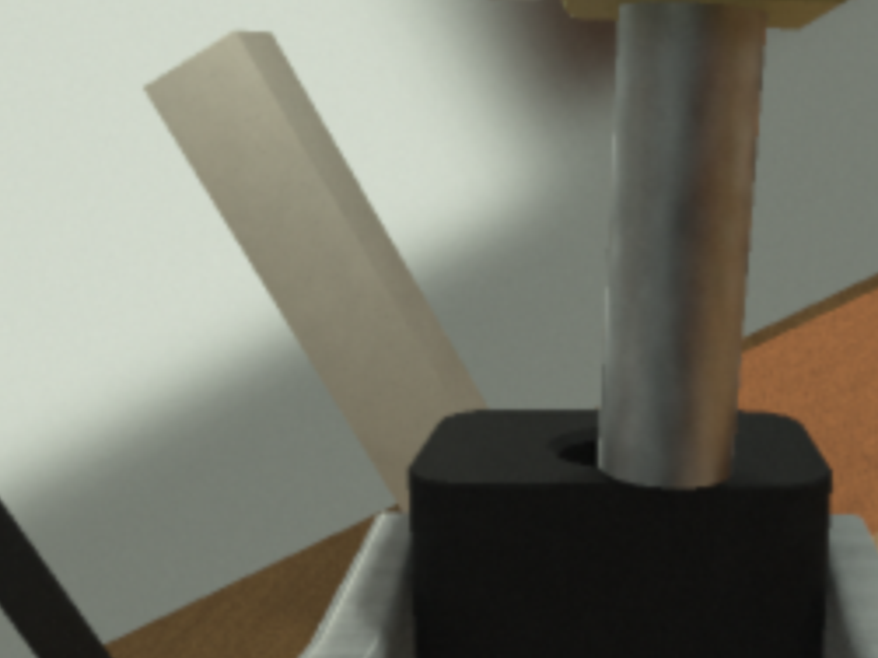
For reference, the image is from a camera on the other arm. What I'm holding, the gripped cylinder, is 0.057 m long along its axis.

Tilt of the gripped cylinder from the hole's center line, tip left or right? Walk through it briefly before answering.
Tip at [665, 466]
30 mm back along its center line: [686, 118]
If it were straight, that would be at [670, 118]
The difference has a component of 16.0 px right
At about 12.12 px/mm, that's 16.0 / 12.12 = 1.3 mm
Its tail end leans asin(1.3 / 30) = 2° that way, so its tip points left
So: Left

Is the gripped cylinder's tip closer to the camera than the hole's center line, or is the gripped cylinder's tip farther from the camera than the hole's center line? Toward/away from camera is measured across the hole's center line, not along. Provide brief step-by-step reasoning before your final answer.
Tip at [665, 466], hole at [626, 445]
Gap along the axis ≈ 0.4 mm
Pushed straight in, it lands at [665, 471]
Its miss has a component of 24.9 px closer to the camera
Scale that way ≈ 3.02 px/mm
Offset = 24.9 / 3.02 = 8.2 mm
So: Closer
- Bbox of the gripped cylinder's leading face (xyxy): [598, 447, 732, 488]
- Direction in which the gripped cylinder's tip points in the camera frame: [-0.05, 0.97, 0.24]
